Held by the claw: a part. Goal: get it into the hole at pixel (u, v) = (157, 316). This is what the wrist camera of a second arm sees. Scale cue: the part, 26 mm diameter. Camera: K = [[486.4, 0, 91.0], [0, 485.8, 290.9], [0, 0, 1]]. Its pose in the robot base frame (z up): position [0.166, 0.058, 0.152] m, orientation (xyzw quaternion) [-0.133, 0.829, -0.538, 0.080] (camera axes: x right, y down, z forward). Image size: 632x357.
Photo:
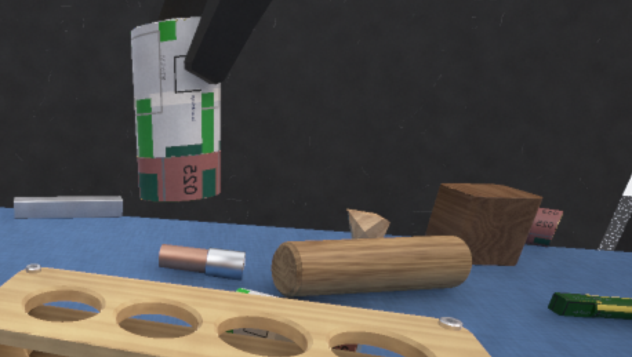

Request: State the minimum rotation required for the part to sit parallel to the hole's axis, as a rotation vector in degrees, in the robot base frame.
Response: [-3, -7, 0]
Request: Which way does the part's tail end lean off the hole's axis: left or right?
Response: left
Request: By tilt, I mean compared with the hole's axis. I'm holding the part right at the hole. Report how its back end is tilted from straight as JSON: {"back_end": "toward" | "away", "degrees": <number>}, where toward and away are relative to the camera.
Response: {"back_end": "away", "degrees": 4}
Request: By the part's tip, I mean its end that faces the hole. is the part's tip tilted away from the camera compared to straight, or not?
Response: no
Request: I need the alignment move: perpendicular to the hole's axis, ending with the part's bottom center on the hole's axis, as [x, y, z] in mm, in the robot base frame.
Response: [1.5, 18.2, 0.0]
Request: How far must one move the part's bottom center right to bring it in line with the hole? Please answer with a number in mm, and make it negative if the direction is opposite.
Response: -4.0
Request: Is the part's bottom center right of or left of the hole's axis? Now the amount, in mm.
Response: right, 4.0 mm
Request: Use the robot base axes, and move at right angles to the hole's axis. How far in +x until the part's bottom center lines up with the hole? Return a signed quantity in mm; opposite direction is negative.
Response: 1.5
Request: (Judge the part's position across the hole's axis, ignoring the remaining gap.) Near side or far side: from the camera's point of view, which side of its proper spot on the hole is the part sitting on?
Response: Far side
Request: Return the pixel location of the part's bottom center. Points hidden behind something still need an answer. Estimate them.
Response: [179, 195]
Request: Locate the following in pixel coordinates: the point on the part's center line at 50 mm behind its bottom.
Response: [174, 26]
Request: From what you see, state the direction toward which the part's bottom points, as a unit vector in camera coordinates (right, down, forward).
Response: [0.09, 0.94, 0.33]
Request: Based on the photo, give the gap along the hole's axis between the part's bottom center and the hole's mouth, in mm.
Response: 36.2 mm
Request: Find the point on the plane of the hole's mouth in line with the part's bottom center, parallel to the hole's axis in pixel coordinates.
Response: [170, 295]
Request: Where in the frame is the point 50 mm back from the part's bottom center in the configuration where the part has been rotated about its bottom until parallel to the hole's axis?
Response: [193, 23]
